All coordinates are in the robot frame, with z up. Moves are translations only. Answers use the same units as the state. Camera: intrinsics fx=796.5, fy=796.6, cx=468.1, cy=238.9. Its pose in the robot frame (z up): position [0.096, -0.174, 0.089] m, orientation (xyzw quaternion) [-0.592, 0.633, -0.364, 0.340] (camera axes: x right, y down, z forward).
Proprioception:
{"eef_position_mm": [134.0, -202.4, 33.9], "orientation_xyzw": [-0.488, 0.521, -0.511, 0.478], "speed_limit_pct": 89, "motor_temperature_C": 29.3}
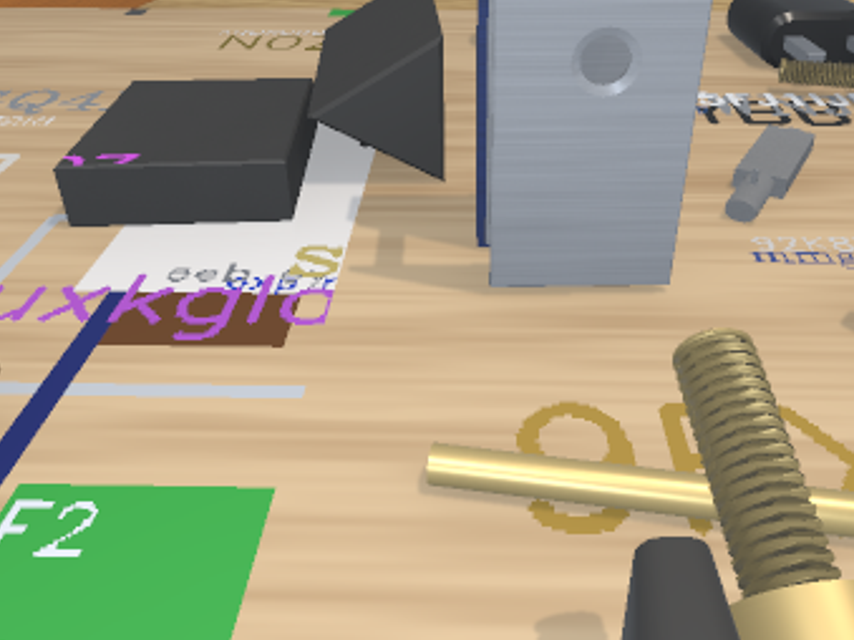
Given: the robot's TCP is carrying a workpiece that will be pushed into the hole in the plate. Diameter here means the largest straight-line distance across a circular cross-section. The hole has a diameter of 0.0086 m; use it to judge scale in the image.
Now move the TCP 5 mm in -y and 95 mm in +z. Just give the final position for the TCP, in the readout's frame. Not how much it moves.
[134.0, -207.4, 128.9]

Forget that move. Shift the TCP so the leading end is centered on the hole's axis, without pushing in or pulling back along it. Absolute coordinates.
[133.9, -204.1, 39.9]
